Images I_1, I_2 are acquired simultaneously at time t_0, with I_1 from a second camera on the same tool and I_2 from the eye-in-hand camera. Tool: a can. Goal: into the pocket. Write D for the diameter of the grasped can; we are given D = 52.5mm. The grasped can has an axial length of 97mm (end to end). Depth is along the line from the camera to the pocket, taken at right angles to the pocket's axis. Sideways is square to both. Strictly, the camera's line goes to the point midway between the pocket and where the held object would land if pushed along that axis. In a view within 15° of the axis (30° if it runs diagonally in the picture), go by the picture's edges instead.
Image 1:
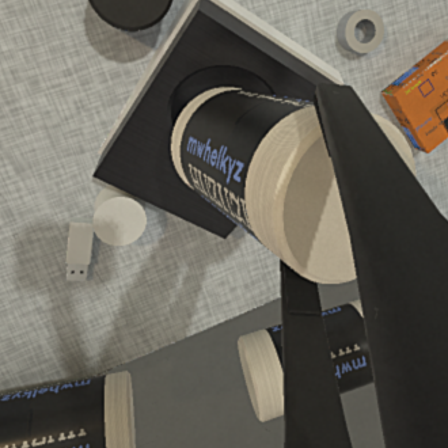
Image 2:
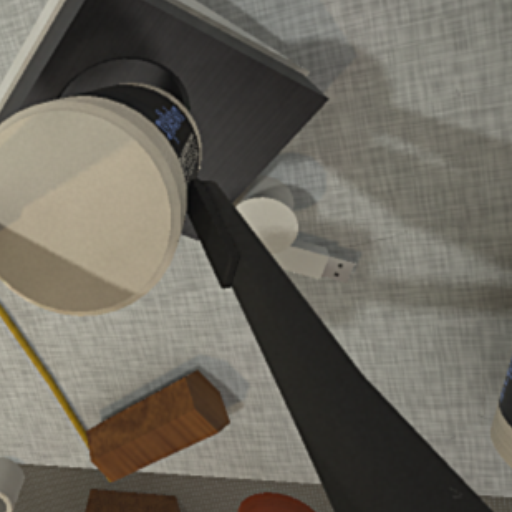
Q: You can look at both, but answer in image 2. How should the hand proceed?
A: Tilt the can's rear end 12 deg to the right and 31 deg further from the camera, pivoting on its leading end. Then push it straight in.
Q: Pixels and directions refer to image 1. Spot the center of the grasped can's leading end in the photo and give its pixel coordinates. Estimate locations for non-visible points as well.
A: (223,142)
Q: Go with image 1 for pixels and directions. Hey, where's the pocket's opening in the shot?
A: (224,117)
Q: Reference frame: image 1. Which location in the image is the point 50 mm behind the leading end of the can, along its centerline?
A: (275,165)
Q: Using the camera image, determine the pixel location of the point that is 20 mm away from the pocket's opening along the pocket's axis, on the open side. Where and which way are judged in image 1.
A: (223,139)
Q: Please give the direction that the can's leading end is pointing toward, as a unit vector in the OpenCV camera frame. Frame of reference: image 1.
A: [-0.44, -0.17, 0.88]
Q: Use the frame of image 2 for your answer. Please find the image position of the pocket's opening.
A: (119,120)
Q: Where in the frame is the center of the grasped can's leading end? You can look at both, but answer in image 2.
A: (130,149)
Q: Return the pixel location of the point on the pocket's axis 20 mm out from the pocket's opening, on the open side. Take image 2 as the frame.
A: (129,146)
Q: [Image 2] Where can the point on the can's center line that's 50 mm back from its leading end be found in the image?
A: (104,174)
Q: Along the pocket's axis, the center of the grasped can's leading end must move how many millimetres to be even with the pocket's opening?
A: 22.5 mm
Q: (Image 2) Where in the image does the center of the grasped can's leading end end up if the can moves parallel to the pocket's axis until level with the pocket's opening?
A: (119,120)
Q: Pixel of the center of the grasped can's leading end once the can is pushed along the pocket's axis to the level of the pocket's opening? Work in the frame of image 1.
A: (224,117)
